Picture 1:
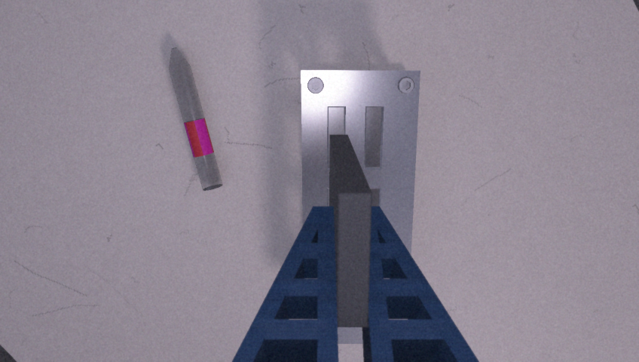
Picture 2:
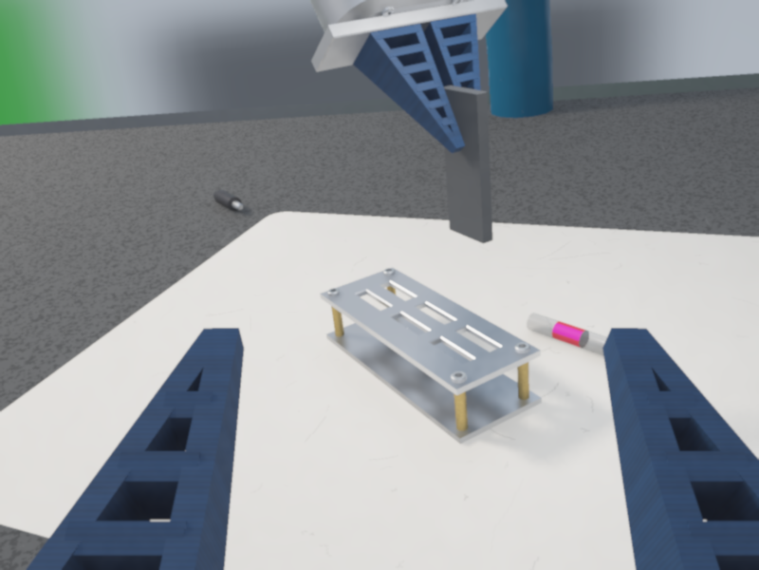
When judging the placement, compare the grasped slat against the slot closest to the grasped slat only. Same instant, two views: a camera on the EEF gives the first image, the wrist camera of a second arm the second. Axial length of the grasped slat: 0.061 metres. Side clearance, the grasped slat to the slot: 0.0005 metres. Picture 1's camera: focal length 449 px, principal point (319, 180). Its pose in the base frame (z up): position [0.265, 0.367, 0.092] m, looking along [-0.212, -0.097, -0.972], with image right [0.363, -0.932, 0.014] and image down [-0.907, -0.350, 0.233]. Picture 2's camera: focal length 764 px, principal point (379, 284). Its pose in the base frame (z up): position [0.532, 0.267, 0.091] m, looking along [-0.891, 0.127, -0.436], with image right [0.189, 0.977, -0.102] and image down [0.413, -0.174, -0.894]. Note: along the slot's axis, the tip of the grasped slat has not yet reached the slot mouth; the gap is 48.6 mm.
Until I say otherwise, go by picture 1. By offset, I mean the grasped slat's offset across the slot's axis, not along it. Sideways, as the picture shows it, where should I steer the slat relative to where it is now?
Further right
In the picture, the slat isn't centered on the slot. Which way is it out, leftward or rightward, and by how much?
Leftward, 1.8 mm
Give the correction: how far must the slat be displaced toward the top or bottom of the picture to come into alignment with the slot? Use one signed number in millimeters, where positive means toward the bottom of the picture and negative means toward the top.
-3.5 mm
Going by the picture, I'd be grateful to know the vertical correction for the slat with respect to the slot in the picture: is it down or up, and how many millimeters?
Up, 3.5 mm
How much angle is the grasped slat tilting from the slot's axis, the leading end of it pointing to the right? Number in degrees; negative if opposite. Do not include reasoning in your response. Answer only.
+0.8
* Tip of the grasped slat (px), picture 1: (338, 173)
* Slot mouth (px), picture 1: (336, 138)
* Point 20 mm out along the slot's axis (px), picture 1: (339, 146)
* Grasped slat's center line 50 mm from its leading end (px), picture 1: (349, 236)
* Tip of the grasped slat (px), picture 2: (470, 235)
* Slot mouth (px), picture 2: (477, 338)
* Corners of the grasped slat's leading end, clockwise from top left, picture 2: (449, 229), (458, 226), (492, 240), (483, 244)
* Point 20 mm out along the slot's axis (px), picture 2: (475, 298)
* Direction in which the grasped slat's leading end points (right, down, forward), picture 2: [0.10, 0.90, 0.42]
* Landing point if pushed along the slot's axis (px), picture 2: (476, 333)
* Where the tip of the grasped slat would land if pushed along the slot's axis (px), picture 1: (331, 147)
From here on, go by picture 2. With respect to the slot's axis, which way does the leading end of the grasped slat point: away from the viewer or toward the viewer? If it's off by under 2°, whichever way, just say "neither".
neither
